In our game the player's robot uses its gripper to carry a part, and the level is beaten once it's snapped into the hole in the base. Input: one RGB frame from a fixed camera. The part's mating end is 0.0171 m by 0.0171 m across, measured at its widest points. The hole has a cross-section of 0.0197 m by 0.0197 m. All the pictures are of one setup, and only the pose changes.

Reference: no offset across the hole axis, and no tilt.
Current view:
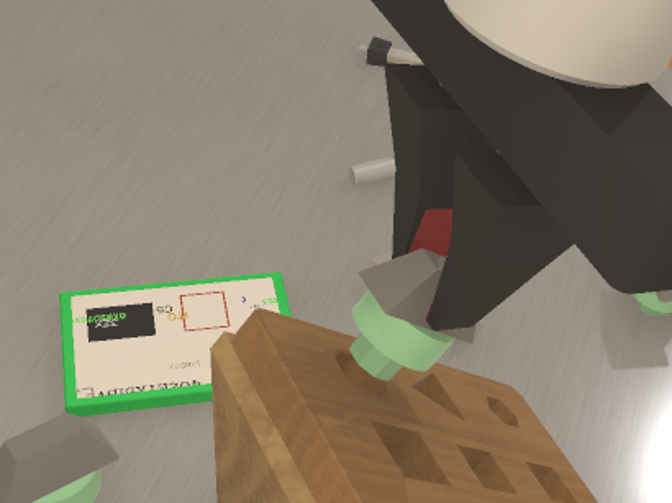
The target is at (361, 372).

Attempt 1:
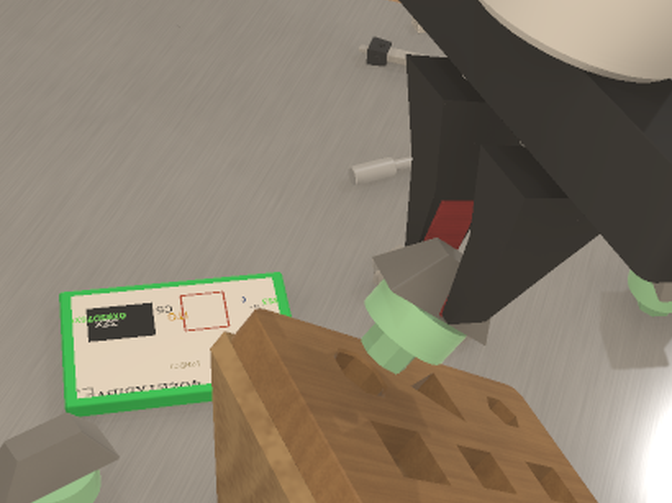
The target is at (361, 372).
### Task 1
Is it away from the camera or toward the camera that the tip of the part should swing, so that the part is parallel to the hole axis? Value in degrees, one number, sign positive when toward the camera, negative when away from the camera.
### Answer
-3
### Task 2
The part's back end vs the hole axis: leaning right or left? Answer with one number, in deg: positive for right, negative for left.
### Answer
1
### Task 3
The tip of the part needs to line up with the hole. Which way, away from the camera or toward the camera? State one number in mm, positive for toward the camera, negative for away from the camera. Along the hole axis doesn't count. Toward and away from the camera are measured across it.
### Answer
2
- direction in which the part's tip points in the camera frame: [-0.65, 0.71, 0.27]

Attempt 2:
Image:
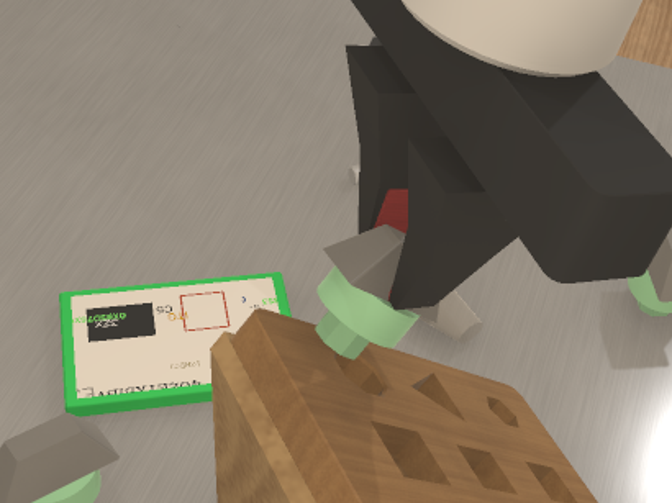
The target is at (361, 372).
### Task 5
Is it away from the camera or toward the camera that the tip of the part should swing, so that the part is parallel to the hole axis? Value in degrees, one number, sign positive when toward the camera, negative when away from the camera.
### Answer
-5
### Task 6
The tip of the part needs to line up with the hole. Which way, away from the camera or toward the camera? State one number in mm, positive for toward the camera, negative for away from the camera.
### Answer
3
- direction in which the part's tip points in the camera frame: [-0.63, 0.74, 0.24]

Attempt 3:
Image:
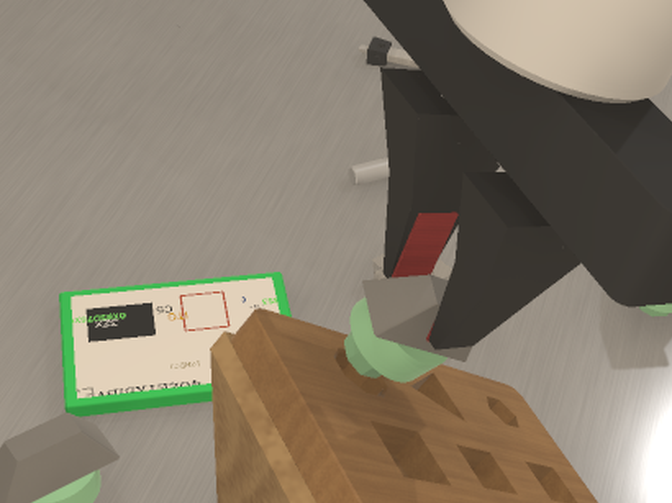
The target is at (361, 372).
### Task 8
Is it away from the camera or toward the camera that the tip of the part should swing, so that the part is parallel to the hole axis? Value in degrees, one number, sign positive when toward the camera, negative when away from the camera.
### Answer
14
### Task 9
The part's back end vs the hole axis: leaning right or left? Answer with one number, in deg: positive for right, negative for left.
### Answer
14
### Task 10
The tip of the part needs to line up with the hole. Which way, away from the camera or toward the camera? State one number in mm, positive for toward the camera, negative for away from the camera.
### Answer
5
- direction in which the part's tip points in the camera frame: [-0.73, 0.43, 0.53]
